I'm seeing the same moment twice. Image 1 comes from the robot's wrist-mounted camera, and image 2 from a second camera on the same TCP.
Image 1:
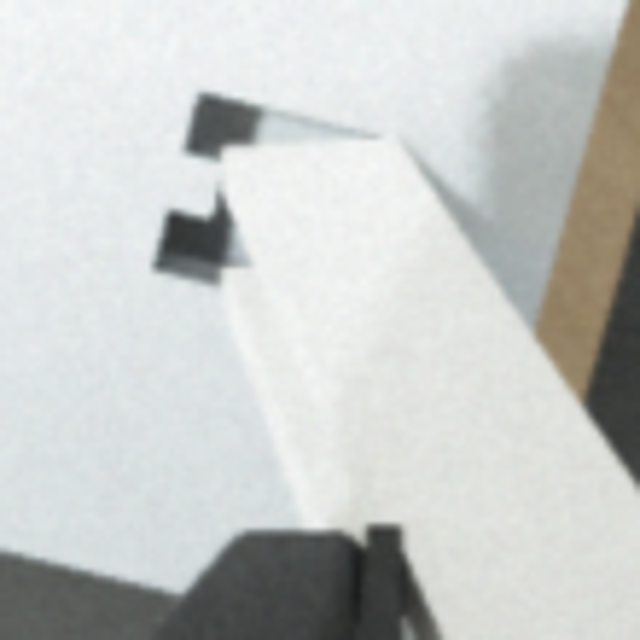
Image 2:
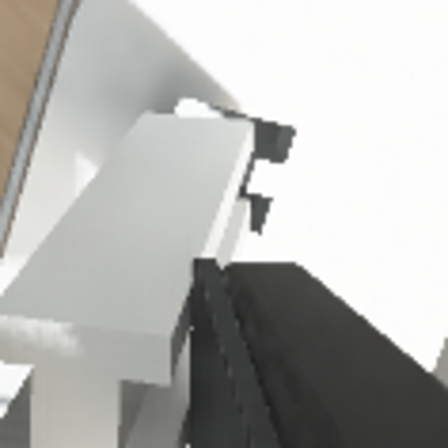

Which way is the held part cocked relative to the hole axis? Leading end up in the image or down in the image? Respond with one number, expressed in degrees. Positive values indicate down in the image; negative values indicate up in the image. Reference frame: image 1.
-10
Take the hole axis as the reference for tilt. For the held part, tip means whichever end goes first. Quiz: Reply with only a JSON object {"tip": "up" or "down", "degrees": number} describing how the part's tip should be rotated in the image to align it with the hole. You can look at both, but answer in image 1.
{"tip": "down", "degrees": 10}
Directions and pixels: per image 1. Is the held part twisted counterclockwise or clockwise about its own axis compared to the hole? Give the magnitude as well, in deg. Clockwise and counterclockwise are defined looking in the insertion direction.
Counterclockwise, 15 degrees
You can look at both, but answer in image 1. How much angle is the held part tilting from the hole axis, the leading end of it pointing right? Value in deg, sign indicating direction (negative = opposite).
-14
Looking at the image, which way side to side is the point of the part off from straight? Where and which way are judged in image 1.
Left
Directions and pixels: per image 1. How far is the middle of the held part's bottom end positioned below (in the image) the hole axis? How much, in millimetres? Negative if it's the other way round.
+1
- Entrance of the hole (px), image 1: (266,204)
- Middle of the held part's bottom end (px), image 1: (309,223)
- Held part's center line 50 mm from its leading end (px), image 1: (513,620)
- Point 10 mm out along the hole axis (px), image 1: (256,236)
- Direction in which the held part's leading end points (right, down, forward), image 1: [-0.26, -0.27, 0.93]
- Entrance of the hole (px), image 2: (221,167)
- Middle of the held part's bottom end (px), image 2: (196,169)
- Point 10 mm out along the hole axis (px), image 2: (234,206)
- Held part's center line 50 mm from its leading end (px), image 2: (113,336)
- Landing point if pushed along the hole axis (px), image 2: (193,160)
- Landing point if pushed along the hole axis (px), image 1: (311,215)
